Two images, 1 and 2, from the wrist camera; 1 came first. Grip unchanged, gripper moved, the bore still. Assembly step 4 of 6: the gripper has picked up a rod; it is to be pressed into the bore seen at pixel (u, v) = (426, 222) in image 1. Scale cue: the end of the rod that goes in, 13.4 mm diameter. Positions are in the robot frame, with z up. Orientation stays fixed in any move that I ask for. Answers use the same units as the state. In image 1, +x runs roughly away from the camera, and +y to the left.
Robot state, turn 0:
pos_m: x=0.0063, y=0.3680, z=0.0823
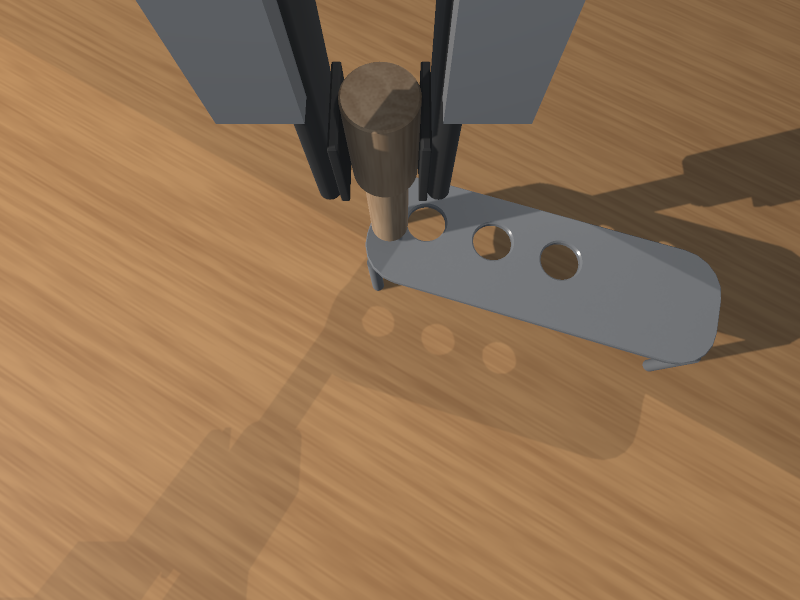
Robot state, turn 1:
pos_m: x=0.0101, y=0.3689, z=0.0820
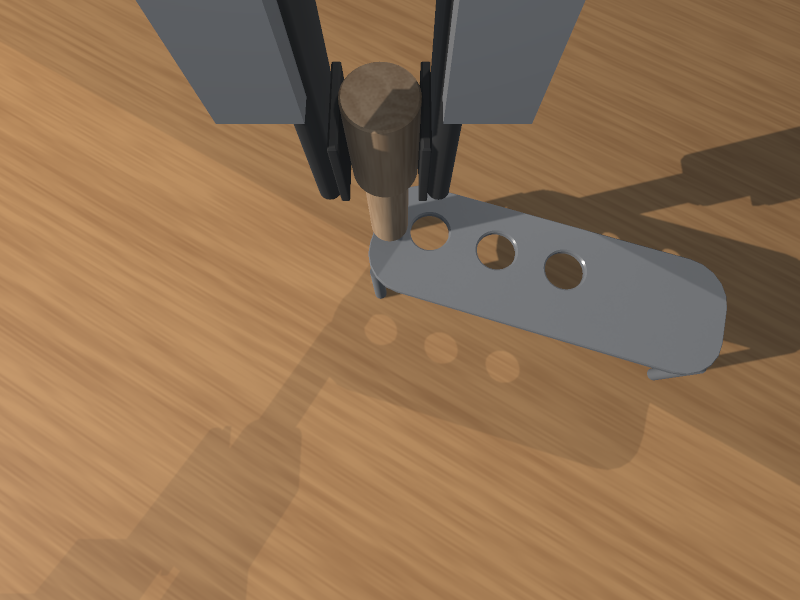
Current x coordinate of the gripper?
0.0101 m

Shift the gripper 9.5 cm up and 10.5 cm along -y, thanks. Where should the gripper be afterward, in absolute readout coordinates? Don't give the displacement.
x=0.0101, y=0.2639, z=0.1770

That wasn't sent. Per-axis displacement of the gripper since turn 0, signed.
x=0.0038, y=0.0009, z=-0.0003
